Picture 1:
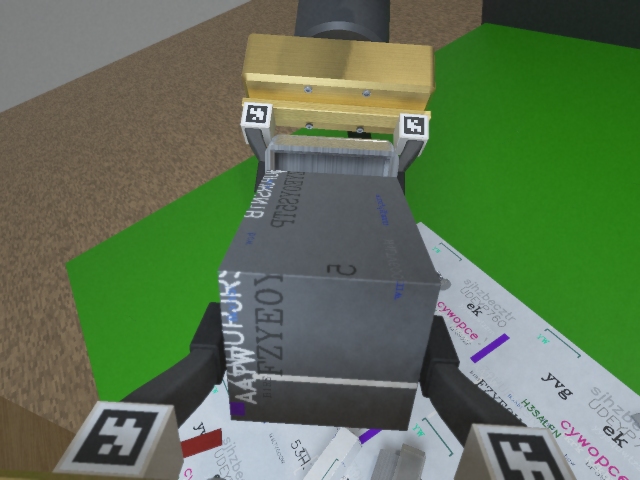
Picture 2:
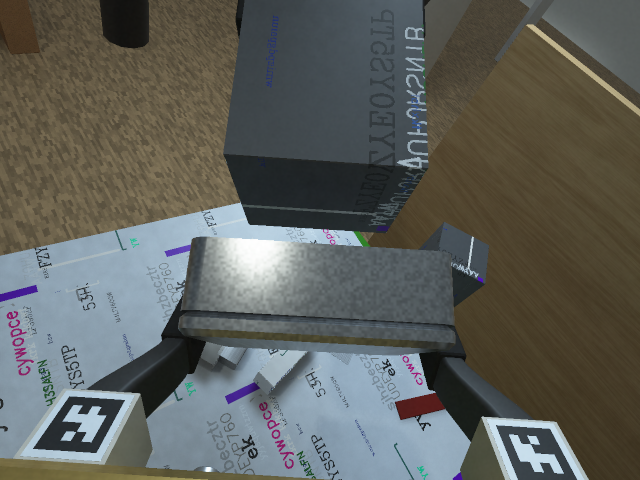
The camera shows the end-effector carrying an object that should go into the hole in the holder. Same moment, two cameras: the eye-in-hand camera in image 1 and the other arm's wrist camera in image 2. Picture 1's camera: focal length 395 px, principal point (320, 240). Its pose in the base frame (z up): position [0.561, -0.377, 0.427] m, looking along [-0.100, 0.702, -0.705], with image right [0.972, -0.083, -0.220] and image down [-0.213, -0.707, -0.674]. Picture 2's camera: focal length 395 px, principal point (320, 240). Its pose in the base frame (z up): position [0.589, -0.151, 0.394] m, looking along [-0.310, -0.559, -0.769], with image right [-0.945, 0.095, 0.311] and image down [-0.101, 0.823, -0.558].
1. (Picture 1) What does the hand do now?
It's lined up and straight, so slide it straight in.
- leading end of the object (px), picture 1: (328, 231)
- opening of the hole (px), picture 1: (328, 210)
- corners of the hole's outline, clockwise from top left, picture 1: (273, 153), (390, 160), (377, 260), (274, 254)
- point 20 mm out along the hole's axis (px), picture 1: (328, 226)
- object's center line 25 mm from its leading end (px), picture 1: (327, 257)
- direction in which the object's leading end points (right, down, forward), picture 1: [0.03, -0.47, 0.88]
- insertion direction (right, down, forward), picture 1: [0.03, -0.47, 0.88]
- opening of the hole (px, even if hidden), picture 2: (317, 273)
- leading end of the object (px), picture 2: (321, 202)
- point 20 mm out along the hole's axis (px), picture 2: (320, 217)
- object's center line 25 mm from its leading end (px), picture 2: (324, 140)
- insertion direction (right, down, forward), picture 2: [-0.05, 0.95, -0.30]
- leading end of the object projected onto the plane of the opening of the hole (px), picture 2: (317, 273)
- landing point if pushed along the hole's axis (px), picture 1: (328, 209)
